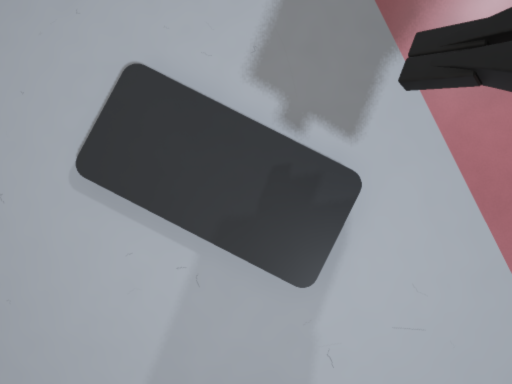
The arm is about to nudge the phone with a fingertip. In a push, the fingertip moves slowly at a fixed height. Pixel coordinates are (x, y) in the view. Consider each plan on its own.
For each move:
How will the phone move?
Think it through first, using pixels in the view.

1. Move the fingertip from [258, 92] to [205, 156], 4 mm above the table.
Center of mass: [219, 174]
Looking along the push, its line passes 13 mm right of the center of mass.
Pushing on the right turns it counterclockwise.
Answer: It slides, and turns counterclockwise by about 15° (seen from above).

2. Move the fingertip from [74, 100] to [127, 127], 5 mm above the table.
Center of mass: [219, 174]
The line of the push goes through the center of mass.
That leaves almost no lever to turn it.
Answer: It slides along with almost no turn.

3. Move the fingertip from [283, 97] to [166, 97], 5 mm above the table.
Center of mass: [219, 174]
Looking along the push, its line passes 43 mm right of the center of mass.
Pushing on the right turns it counterclockwise.
Answer: It slides, and turns counterclockwise by about 15° (seen from above).

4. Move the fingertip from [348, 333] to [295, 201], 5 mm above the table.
Center of mass: [219, 174]
Looking along the push, its line passes 34 mm right of the center of mass.
Pushing on the right turns it counterclockwise.
Answer: It slides, and turns counterclockwise by about 15° (seen from above).

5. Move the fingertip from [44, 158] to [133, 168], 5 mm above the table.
Center of mass: [219, 174]
Looking along the push, its line passes 2 mm right of the center of mass.
That leaves almost no lever to turn it.
Answer: It slides along with almost no turn.

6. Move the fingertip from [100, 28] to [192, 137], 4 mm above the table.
Center of mass: [219, 174]
Looking along the push, its line passes 2 mm left of the center of mass.
That leaves almost no lever to turn it.
Answer: It slides along with almost no turn.
